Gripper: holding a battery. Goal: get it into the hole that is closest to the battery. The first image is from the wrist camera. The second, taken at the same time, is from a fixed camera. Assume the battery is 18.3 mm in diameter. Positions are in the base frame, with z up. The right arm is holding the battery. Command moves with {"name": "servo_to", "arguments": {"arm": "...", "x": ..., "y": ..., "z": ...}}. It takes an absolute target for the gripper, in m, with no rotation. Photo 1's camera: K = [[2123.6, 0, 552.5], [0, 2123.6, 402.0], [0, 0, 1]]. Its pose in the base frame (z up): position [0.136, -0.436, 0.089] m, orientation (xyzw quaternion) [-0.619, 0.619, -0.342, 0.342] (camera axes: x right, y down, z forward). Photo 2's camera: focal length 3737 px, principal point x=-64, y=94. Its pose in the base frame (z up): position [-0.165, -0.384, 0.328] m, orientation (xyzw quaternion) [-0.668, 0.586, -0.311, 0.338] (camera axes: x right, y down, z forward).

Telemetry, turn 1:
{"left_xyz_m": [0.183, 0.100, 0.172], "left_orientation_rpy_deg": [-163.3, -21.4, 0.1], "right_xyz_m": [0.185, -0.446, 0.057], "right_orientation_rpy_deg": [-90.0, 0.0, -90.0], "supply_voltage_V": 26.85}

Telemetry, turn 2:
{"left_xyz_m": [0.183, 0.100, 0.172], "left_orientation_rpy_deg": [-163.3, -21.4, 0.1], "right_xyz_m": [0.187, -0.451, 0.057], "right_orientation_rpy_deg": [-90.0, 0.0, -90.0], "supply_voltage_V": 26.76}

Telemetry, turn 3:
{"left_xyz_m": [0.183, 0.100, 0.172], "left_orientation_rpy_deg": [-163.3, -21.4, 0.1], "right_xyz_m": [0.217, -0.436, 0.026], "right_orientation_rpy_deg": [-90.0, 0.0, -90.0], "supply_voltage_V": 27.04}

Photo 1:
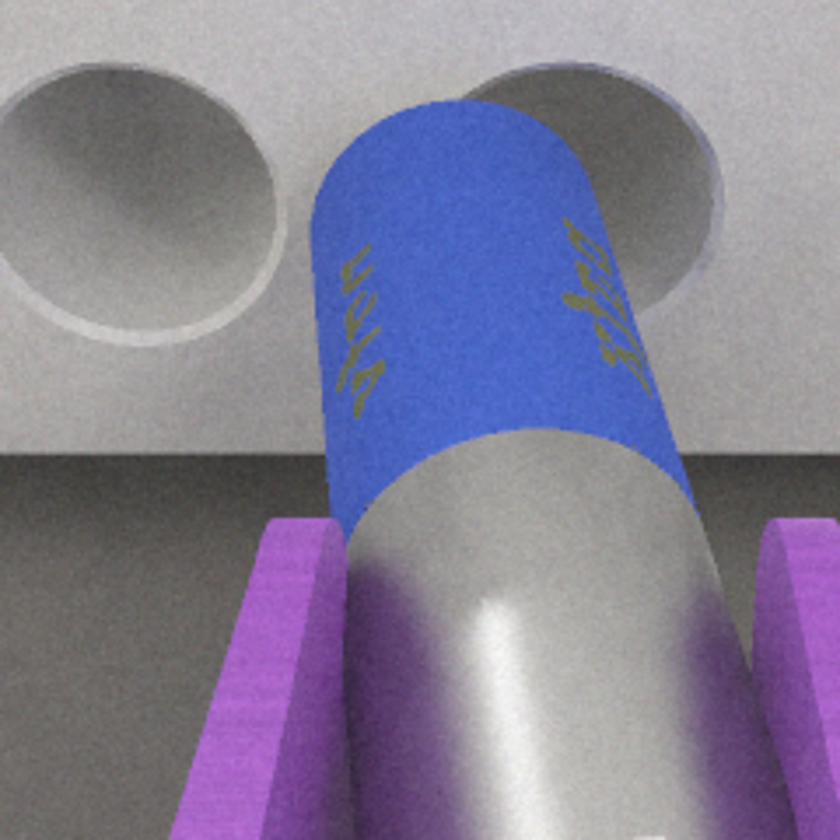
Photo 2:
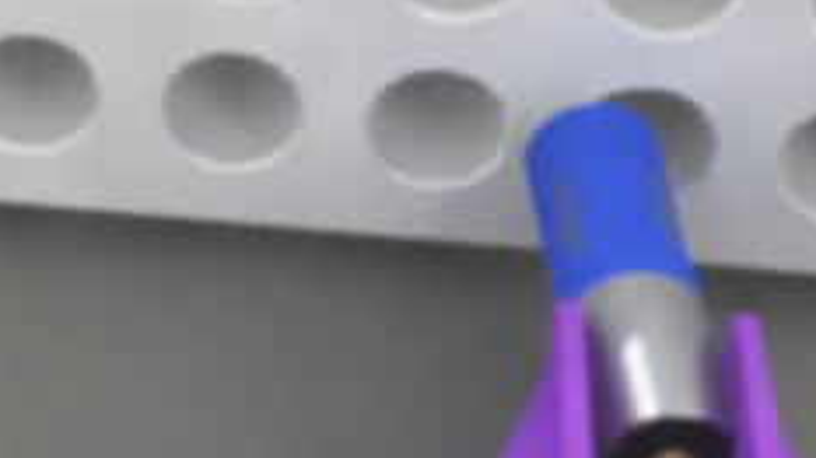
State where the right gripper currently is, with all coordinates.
[0.217, -0.436, 0.026]
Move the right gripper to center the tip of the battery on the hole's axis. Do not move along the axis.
{"name": "servo_to", "arguments": {"arm": "right", "x": 0.217, "y": -0.443, "z": 0.026}}
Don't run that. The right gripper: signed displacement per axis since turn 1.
[0.032, 0.010, -0.031]
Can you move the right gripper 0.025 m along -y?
{"name": "servo_to", "arguments": {"arm": "right", "x": 0.217, "y": -0.461, "z": 0.026}}
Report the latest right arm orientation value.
[-90.0, 0.0, -90.0]
